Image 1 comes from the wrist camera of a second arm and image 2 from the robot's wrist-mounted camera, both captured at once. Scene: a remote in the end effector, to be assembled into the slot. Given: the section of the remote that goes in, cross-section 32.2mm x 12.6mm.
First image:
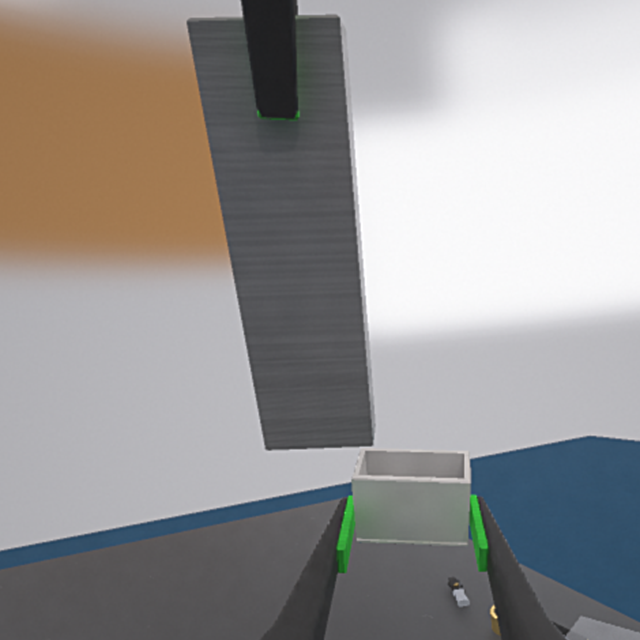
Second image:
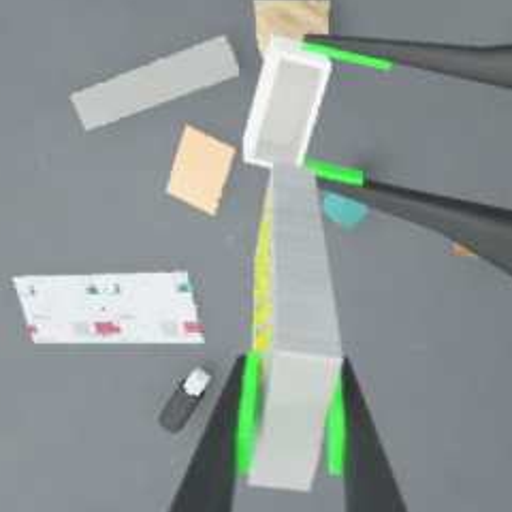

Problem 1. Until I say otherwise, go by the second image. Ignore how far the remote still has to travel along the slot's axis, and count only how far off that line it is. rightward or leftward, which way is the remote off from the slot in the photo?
leftward
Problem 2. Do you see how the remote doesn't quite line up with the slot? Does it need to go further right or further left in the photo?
It needs to go further right.
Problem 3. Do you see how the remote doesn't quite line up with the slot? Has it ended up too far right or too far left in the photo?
It's ended up too far left.
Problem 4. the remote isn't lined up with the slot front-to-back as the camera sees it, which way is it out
back, away from the camera
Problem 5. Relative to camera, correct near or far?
Near
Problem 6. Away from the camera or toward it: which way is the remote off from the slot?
away
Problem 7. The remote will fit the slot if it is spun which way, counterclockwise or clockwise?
clockwise
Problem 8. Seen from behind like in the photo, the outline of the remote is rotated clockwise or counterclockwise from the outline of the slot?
counterclockwise
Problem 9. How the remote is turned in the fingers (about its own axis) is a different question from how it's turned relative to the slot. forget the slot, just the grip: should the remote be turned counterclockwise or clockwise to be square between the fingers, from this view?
counterclockwise
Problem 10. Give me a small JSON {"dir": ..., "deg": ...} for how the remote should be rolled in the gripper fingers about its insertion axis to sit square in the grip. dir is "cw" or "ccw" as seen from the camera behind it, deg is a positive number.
{"dir": "ccw", "deg": 9}
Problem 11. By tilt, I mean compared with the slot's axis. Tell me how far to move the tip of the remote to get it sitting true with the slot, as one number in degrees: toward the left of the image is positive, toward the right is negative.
2°
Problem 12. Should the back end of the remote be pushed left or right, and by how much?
Right, 2°
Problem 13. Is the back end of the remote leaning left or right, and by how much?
Left, 2°
